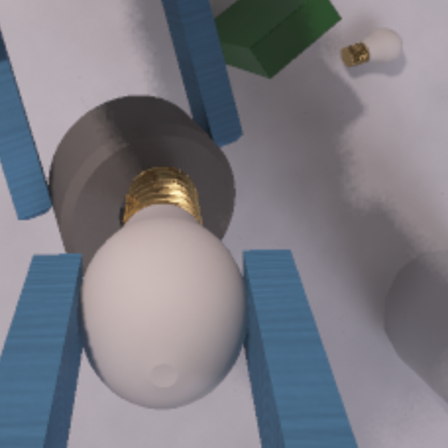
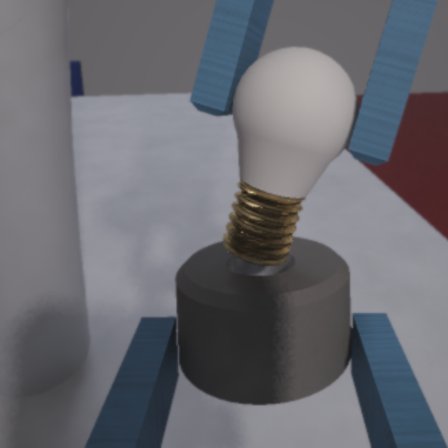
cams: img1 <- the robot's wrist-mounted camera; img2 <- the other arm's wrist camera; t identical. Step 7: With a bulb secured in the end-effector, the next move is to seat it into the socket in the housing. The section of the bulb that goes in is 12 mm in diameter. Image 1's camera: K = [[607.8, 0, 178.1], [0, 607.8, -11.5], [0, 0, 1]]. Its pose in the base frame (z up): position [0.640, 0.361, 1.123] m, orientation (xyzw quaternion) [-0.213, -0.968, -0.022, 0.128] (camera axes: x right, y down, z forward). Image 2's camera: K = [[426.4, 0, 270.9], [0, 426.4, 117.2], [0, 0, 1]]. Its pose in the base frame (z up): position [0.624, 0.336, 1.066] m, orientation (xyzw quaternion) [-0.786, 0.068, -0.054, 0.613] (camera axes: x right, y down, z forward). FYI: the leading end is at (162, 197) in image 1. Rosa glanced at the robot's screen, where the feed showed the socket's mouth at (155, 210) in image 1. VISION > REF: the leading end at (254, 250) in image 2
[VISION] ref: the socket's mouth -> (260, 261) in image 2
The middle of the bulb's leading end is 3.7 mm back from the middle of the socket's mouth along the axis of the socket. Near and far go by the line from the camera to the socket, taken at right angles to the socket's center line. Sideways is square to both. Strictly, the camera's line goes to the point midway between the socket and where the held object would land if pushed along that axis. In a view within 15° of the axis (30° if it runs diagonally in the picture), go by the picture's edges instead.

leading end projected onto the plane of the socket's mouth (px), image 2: (255, 271)
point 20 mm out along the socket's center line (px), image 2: (257, 152)
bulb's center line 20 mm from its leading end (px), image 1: (162, 278)
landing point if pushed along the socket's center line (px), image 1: (155, 186)
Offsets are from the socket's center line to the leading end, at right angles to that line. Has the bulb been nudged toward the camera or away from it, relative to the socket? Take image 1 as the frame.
Toward it
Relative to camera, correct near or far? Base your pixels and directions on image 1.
Far
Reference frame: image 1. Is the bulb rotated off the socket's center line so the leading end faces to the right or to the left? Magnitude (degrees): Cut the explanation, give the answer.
16° right
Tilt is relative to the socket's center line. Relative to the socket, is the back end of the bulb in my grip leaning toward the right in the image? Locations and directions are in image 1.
No
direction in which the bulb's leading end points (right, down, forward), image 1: [-0.03, -0.20, 0.98]
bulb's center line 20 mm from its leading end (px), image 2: (286, 139)
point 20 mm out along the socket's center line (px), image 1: (198, 283)
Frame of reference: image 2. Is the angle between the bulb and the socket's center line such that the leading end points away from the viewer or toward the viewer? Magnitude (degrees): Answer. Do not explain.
4° away
